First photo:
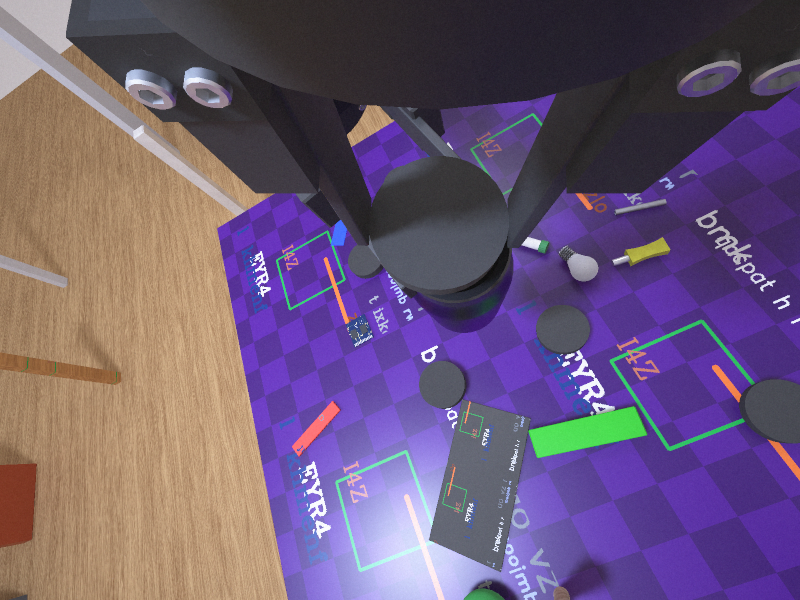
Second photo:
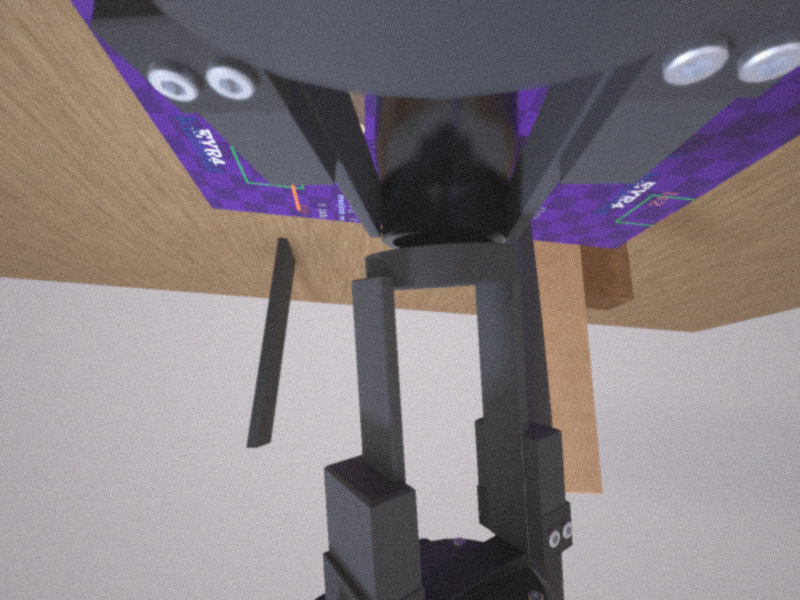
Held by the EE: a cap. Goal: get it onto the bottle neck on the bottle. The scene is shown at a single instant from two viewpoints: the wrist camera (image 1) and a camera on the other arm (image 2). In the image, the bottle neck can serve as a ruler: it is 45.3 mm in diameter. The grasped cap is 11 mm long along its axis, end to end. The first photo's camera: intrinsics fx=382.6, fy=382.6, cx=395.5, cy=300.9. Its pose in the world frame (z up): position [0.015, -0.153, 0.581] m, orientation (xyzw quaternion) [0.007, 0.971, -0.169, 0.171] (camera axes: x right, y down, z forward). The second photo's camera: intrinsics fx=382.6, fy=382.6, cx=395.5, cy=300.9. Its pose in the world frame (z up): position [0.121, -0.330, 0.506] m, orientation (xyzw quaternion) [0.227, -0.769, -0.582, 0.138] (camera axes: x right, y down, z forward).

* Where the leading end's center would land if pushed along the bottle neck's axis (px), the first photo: (438, 235)
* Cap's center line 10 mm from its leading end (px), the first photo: (437, 222)
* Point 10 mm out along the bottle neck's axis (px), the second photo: (441, 270)
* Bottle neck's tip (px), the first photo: (453, 247)
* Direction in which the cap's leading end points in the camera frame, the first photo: [0.10, 0.15, 0.98]
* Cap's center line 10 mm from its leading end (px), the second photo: (439, 282)
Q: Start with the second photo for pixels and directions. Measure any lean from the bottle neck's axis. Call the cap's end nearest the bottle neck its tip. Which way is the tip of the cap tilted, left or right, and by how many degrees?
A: Left, 5 degrees
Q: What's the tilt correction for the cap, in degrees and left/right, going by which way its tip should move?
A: 5° right
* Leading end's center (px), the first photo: (437, 231)
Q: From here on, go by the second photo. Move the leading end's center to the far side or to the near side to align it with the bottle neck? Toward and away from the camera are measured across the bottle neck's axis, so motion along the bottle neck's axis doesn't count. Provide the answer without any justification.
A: Far side
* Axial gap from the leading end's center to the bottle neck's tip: 5.1 mm
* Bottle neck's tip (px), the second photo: (442, 244)
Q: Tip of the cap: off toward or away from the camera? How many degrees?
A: Toward, 4°
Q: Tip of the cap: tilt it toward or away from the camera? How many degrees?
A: Away, 4°
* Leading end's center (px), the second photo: (437, 253)
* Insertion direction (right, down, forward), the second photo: [0.03, -1.00, 0.05]
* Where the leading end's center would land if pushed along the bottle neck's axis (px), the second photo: (438, 239)
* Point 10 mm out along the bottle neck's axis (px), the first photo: (452, 239)
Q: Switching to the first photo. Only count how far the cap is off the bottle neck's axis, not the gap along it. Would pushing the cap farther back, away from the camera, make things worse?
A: Yes
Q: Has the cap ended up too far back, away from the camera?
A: Yes
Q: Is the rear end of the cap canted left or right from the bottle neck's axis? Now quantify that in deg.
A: Right, 6°
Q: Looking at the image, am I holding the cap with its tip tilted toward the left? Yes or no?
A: Yes
